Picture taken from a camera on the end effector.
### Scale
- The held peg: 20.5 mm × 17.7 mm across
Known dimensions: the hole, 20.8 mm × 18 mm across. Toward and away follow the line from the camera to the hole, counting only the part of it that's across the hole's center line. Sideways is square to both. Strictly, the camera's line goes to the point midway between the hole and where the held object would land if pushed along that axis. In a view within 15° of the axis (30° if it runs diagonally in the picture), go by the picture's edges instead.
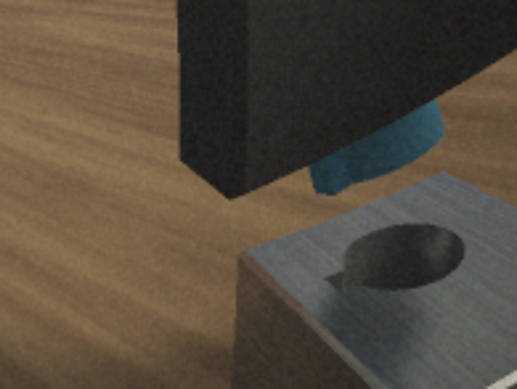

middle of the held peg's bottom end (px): (386, 153)
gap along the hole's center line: 13.4 mm
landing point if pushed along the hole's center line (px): (382, 239)

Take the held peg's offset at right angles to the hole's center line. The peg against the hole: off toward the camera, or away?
away

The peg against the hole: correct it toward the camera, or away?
toward the camera

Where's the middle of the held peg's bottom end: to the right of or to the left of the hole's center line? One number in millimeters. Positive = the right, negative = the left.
-3.3

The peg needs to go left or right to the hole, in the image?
Right

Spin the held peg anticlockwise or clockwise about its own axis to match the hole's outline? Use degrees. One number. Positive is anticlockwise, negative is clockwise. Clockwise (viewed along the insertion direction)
-8.5

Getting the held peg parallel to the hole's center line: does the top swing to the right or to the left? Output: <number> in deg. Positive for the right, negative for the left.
+16.1

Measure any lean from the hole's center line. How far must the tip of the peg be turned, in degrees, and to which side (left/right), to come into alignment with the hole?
16.1 degrees, left

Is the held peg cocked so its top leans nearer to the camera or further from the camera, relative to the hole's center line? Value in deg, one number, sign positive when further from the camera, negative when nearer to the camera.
+5.8

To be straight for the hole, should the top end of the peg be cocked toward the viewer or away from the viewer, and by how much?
Toward the viewer, 5.8°
